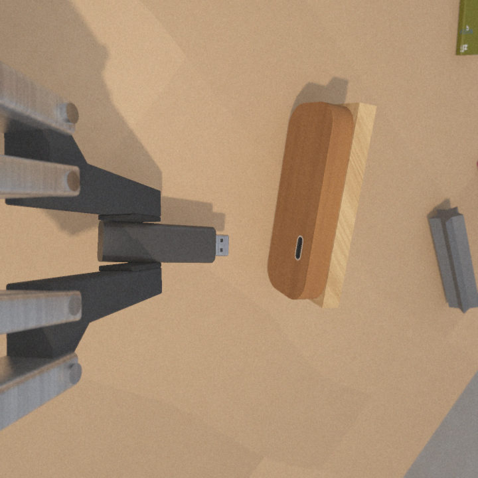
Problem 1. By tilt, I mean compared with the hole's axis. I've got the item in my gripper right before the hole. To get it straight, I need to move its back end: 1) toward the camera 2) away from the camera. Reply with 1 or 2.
2
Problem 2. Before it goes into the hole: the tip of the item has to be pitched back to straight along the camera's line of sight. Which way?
Toward the lens
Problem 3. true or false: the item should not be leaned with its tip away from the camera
true
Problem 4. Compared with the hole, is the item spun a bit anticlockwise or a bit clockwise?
anticlockwise
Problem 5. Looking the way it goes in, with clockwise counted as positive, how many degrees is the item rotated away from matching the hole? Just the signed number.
-14.7
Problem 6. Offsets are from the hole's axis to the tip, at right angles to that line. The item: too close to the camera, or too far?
Too far
